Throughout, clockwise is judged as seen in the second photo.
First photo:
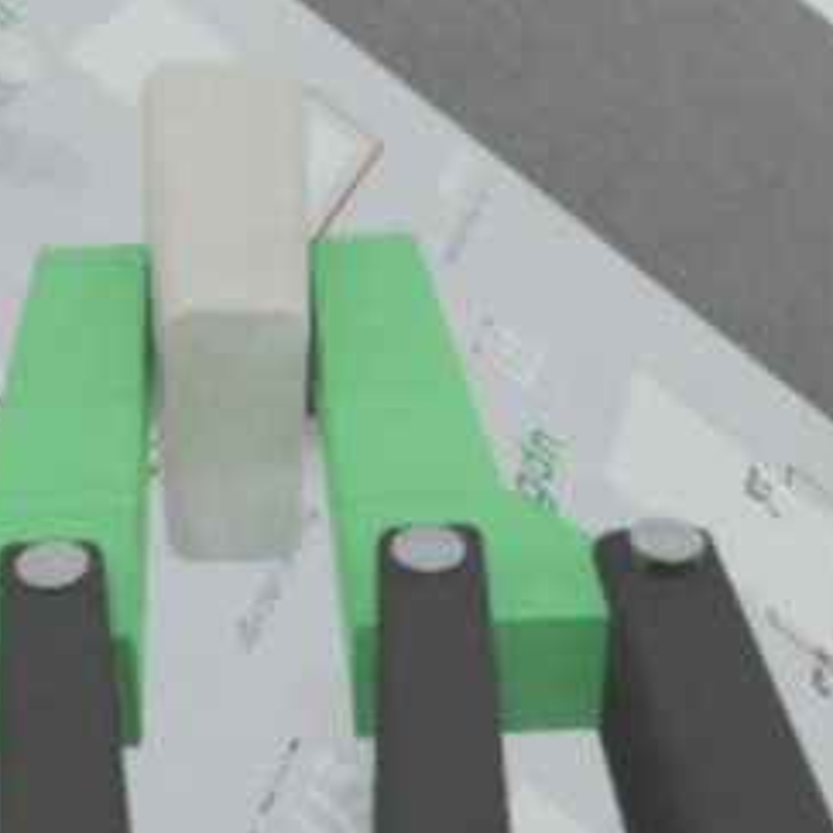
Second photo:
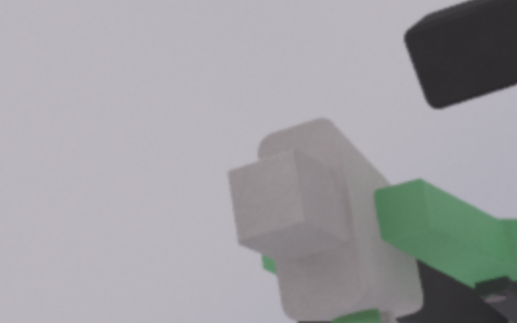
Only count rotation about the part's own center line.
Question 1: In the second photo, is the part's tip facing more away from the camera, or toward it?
toward
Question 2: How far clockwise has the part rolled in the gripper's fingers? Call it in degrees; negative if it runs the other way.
-3
